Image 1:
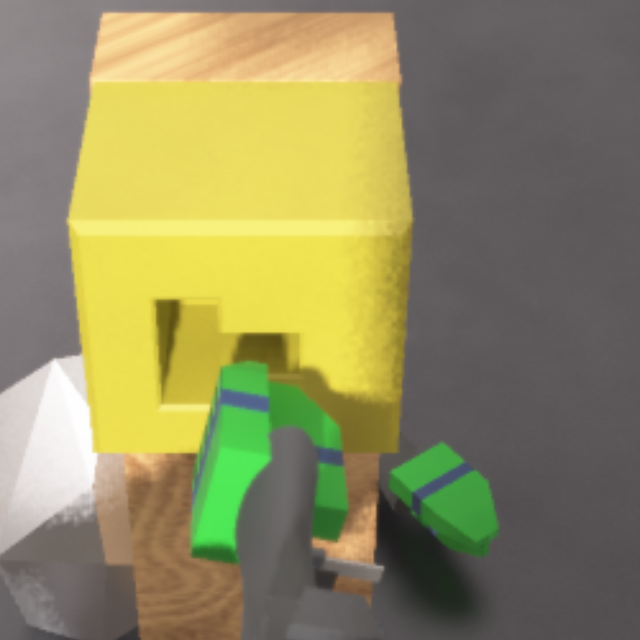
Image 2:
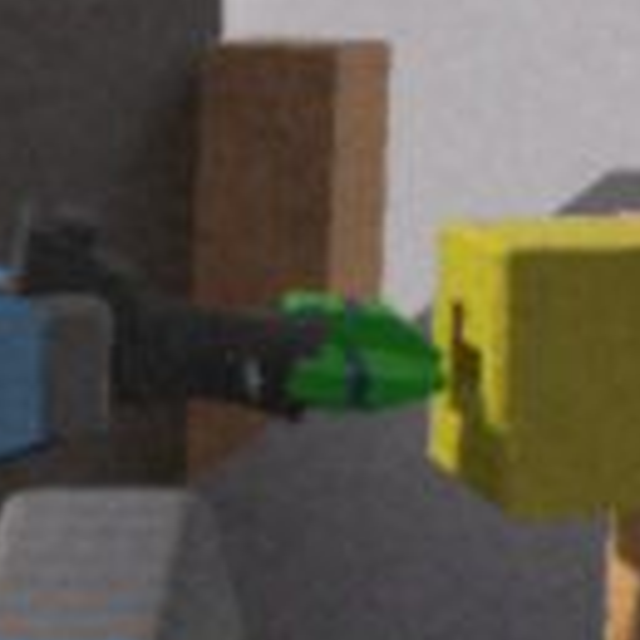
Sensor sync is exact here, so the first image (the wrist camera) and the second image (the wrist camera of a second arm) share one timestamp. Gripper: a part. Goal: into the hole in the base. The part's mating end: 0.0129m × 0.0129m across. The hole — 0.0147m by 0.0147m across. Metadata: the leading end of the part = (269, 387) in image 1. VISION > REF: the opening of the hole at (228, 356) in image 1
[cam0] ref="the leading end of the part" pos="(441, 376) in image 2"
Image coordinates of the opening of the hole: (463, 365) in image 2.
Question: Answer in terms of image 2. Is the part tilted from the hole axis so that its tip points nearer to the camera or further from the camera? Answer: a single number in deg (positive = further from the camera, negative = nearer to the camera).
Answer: 3

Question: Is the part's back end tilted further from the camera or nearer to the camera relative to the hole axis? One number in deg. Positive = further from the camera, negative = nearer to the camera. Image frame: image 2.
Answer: -3

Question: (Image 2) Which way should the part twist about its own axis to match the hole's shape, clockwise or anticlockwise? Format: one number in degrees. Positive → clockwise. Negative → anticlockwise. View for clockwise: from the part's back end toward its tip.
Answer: -14

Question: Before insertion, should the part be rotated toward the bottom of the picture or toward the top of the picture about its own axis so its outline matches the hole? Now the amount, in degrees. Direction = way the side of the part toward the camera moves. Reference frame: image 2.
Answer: up, 14 deg

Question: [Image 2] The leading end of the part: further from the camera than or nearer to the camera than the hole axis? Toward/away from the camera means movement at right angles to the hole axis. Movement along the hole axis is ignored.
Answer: nearer

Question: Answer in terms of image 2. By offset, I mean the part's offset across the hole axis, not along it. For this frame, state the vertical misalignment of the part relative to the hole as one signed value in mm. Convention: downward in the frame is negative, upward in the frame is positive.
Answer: -1.3 mm

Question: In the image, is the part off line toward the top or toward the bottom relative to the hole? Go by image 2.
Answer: Toward the bottom
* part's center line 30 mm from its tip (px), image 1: (277, 590)
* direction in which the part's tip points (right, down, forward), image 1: [-0.03, -0.49, 0.87]
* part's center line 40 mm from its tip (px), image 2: (123, 345)
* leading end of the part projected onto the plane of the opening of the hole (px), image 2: (473, 375)
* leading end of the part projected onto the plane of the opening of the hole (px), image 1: (269, 360)

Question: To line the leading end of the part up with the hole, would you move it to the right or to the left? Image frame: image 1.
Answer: left

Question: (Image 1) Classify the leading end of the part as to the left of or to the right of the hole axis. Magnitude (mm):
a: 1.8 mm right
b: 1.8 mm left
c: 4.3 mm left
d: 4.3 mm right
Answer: d
